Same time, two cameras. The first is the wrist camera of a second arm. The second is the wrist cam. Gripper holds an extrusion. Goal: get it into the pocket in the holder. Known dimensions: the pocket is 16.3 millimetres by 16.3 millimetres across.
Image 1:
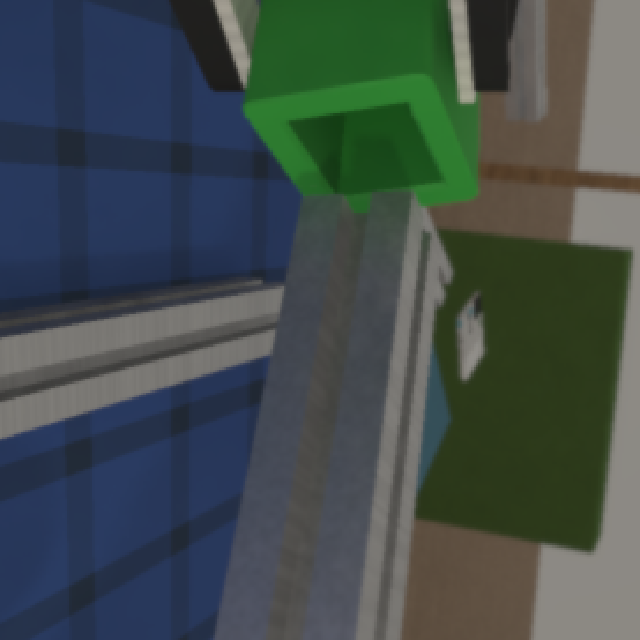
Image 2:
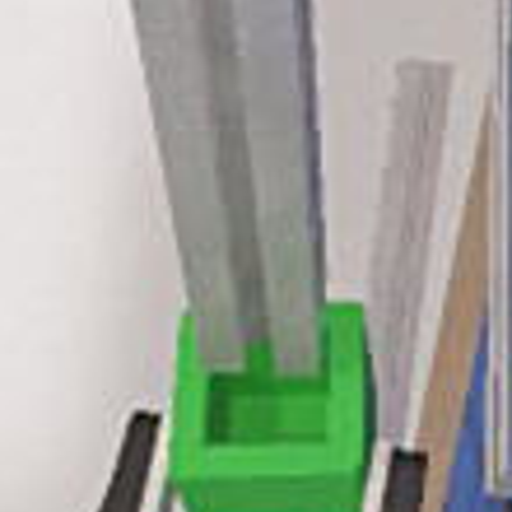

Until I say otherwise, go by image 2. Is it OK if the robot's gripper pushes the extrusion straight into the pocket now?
No. Tilt the extrusion's rear end 4° left, pivoting on its leading end. Twist it 3° counterclockwise, as seen from its rear end. Shift the extrusion 1.8 mm left and 4.7 mm closer to the camera. Then slide it straight in.
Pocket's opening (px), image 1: x=368, y=156
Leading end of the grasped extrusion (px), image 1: x=375, y=226
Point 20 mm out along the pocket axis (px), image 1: x=358, y=280
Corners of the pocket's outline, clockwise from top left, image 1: x=286, y=125, x=406, y=105, x=443, y=185, x=336, y=200
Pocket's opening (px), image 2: x=268, y=384
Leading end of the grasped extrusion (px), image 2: x=266, y=322
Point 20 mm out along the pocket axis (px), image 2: x=248, y=312
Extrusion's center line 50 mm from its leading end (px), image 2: x=239, y=99
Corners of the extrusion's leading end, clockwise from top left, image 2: x=215, y=270, x=327, y=274, x=318, y=376, x=201, y=371
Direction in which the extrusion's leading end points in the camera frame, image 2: [-0.06, 0.59, 0.80]
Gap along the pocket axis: 8.1 mm
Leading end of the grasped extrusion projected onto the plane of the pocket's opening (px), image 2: x=273, y=350
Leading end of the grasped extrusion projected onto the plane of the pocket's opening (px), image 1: x=378, y=180

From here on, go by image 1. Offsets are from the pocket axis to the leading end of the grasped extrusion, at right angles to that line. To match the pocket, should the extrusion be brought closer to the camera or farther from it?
Closer

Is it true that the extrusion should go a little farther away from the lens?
No

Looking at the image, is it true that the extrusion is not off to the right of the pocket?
No

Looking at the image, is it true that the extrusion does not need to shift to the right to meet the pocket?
Yes
